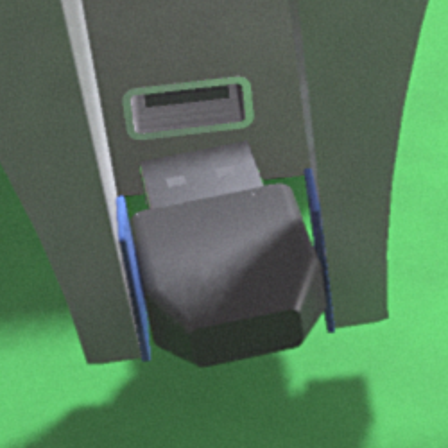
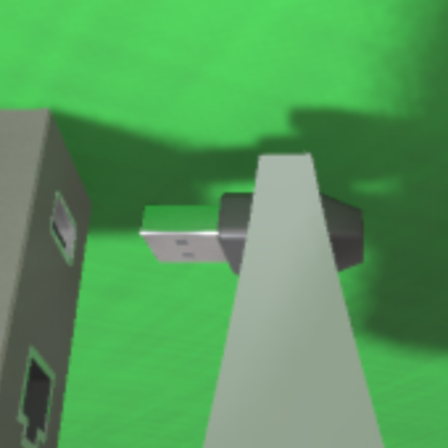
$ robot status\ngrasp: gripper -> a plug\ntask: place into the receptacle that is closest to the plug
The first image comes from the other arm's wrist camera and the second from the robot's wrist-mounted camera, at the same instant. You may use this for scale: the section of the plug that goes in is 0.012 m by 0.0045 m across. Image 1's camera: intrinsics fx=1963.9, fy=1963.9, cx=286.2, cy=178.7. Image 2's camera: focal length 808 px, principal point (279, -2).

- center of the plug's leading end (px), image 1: (196, 167)
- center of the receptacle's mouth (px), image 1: (188, 108)
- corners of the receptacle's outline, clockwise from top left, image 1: (129, 95), (242, 82), (246, 120), (135, 133)
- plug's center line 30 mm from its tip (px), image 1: (242, 323)
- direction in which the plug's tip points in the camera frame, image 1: [-0.19, -0.49, 0.85]
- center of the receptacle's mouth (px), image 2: (64, 229)
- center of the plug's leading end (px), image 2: (150, 233)
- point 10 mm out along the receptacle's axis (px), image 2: (128, 227)
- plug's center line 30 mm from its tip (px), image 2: (346, 236)
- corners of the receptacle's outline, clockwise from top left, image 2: (57, 195), (75, 230), (70, 261), (51, 227)
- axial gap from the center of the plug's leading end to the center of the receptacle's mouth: 14 mm
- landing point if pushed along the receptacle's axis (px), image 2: (63, 236)
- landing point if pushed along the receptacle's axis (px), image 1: (188, 99)
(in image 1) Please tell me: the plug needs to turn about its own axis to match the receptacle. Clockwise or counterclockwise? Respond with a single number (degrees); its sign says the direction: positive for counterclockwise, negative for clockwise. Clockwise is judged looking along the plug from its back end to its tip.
-2
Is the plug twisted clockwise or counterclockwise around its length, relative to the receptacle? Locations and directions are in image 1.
counterclockwise
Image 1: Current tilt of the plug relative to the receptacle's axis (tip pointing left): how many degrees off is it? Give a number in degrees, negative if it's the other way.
5
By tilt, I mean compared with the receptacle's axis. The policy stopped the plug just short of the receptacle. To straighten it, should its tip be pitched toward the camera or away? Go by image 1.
Its tip should be pitched toward the camera.
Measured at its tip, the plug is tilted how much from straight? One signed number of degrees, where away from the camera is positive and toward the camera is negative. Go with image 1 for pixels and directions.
+5°
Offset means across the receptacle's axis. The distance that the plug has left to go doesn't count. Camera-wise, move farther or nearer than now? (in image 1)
Farther
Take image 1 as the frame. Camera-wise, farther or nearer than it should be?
Nearer
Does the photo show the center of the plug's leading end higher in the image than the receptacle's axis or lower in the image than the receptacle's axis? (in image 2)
lower
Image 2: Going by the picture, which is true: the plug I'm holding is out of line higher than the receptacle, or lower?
lower
